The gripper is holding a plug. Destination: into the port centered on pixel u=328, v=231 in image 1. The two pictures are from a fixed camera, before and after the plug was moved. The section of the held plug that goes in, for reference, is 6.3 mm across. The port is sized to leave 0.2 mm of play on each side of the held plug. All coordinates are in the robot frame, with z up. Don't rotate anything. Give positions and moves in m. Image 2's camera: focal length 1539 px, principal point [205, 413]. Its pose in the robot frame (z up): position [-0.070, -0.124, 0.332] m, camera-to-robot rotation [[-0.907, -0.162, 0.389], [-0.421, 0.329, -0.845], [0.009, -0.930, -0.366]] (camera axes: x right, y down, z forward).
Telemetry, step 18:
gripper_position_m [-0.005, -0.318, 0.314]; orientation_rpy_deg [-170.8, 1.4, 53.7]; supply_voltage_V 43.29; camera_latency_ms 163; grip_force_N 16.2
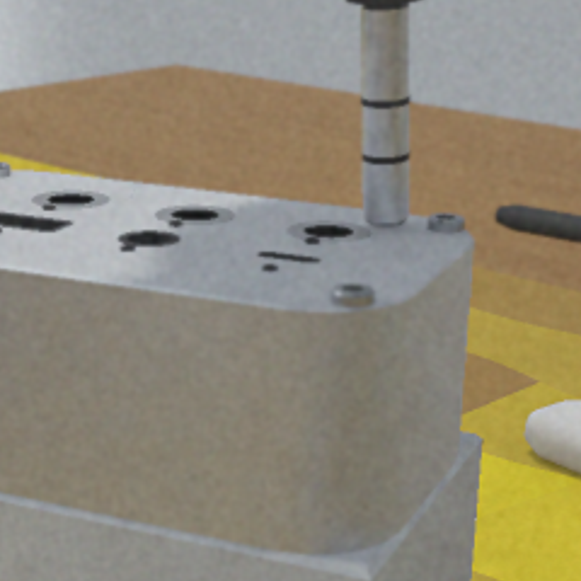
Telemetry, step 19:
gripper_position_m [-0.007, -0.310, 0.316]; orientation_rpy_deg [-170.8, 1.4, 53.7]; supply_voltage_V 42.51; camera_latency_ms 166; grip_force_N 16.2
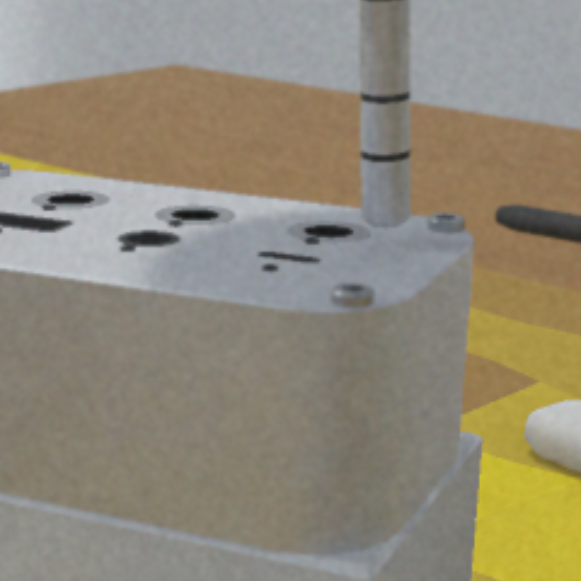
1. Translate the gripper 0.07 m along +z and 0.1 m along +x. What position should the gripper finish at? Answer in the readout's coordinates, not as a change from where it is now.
[0.093, -0.310, 0.386]
